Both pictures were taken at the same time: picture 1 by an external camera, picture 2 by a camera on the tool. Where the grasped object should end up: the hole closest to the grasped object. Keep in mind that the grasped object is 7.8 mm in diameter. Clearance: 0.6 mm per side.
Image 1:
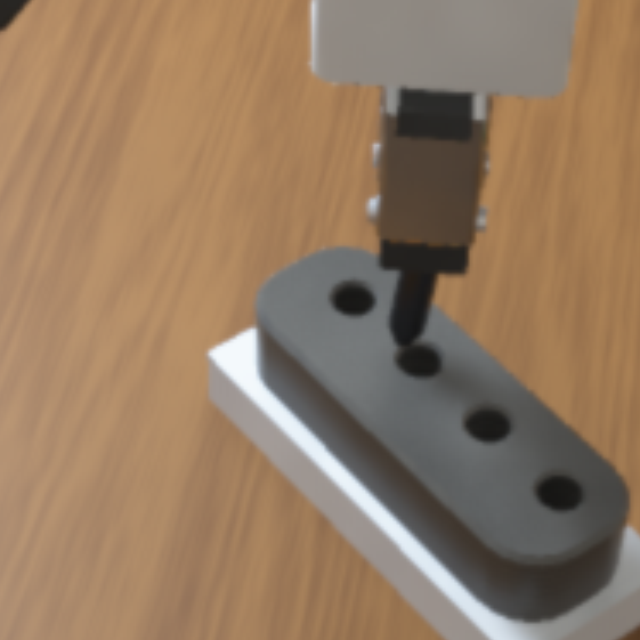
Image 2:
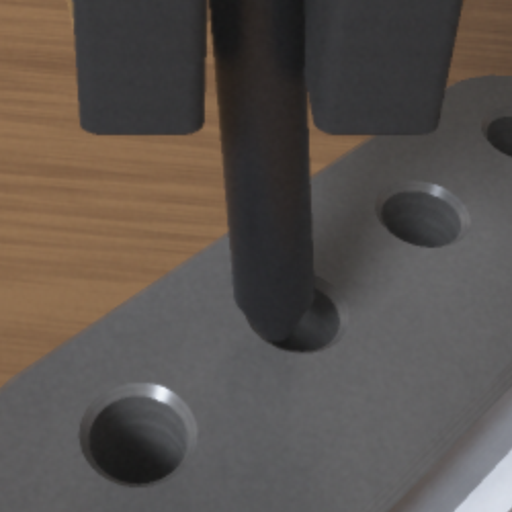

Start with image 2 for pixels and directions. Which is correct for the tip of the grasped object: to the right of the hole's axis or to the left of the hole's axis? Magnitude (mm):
1.7 mm left
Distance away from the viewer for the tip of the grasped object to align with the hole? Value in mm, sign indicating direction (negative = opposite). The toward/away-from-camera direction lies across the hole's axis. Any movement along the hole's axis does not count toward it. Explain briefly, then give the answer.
Image 2: tip at (276, 329), hole at (296, 310)
Image 1: tip at (402, 342), hole at (420, 359)
Let g be the gap along the axis, d the offset away from image 2's camera, and s the offset to the right in image 2
s ≈ -1.7 mm
In image 2 it looks -2.2 mm out along the axis: 0.66 g + 0.75 d + 0.01 s = -2.2
In image 1 it looks -3.8 mm across the axis (right is positive): 0.98 d - 0.22 s = -3.8
Solving: g = 1.5 mm, d = -4.3 mm
So: 4.3
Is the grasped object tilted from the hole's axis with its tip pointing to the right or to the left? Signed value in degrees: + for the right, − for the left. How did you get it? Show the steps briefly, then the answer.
Tip at (276, 329)
30 mm back along its center line: (260, 63)
If it were straight, that would be at (311, 88)
The difference has a component of 56.3 px to the left
At about 12.15 px/mm, that's 56.3 / 12.15 = 4.6 mm
Its upper end leans asin(4.6 / 30) = 9° that way, so its tip points to the right
So: 9
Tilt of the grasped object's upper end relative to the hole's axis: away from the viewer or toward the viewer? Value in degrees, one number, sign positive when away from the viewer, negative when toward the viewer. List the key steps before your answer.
Tip at (276, 329)
30 mm back along its center line: (260, 63)
If it were straight, that would be at (311, 88)
The difference has a component of 22.3 px away from the viewer
At about 7.2 px/mm, that's 22.3 / 7.2 = 3.1 mm
Its upper end leans asin(3.1 / 30) = 6° that way, so its tip points toward the viewer
So: 6
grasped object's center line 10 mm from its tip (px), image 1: (411, 305)
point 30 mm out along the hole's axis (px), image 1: (427, 253)
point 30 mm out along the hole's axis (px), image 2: (334, 76)
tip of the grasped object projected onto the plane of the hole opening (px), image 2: (274, 340)
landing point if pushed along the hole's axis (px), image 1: (401, 348)
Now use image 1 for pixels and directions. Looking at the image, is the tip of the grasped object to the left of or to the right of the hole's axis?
left
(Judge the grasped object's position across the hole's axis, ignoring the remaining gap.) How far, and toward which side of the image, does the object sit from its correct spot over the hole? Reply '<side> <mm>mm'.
left 3.8mm
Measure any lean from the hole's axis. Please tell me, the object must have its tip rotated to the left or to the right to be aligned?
To the right.
